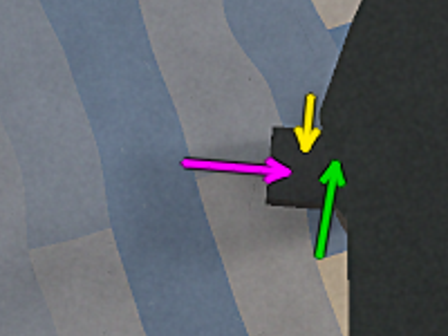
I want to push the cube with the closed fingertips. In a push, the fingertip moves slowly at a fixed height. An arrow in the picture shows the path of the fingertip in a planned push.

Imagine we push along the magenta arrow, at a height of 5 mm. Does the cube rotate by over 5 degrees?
No
